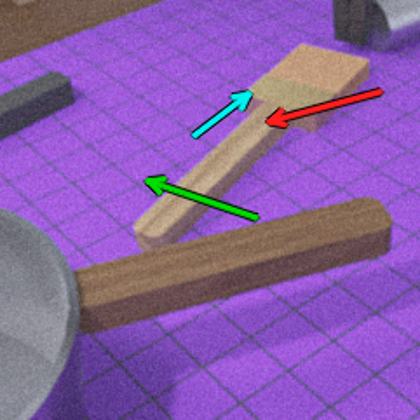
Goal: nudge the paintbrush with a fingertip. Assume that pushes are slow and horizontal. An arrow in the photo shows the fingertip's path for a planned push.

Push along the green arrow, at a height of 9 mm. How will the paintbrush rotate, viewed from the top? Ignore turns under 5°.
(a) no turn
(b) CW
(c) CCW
b
